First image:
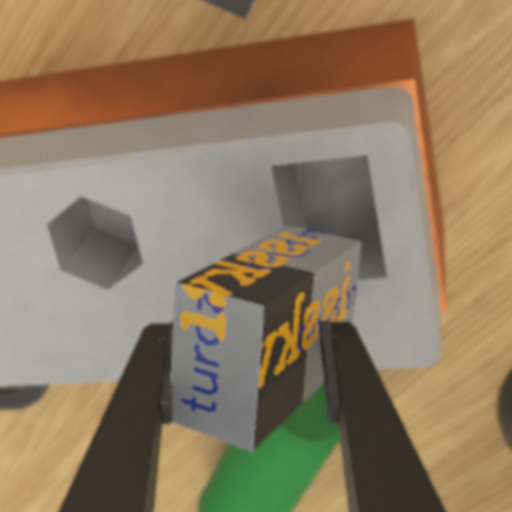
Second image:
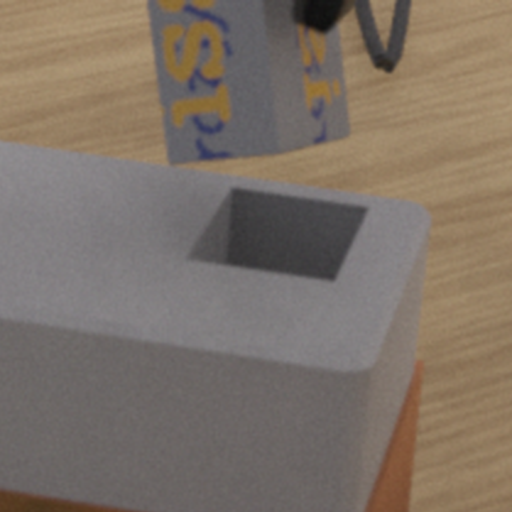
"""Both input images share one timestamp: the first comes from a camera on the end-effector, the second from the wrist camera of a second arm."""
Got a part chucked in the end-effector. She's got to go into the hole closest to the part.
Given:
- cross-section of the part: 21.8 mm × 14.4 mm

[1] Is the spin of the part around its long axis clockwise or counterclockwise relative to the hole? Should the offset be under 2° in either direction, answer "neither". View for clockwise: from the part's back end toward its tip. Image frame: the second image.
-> clockwise
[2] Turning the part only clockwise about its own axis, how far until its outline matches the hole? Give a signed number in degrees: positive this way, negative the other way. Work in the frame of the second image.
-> -12
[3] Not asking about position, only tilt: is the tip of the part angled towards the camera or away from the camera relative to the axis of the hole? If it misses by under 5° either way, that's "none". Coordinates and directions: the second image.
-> towards
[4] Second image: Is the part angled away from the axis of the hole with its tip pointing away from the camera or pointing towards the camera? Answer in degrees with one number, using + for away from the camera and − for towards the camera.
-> -17
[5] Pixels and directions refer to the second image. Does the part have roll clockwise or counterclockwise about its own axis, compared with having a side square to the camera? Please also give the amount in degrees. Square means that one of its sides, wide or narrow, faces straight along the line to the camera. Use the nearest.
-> clockwise, 24°
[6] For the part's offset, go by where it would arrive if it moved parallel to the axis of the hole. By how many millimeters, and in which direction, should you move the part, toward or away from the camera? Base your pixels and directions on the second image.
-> 6.8 mm away from the camera
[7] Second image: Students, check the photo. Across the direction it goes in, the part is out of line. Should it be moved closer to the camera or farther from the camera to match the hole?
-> Farther
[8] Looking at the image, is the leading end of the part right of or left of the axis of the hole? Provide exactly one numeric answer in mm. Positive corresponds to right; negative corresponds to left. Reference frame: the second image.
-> -3.1
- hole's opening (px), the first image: x=329, y=222
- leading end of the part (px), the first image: x=318, y=290
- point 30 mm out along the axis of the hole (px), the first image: x=308, y=305
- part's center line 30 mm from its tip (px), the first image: x=239, y=347
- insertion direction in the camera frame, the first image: [0.20, -0.36, 0.91]
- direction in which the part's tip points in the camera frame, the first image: [0.47, -0.14, 0.87]
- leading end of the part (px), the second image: x=262, y=151
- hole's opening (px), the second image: x=281, y=232
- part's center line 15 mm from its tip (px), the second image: x=246, y=21
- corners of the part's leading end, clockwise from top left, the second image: x=168, y=165, x=245, y=147, x=351, y=137, x=280, y=154
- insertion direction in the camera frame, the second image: [-0.08, 0.84, 0.54]
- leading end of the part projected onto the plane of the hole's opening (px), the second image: x=254, y=251
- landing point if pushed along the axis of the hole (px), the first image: x=326, y=256
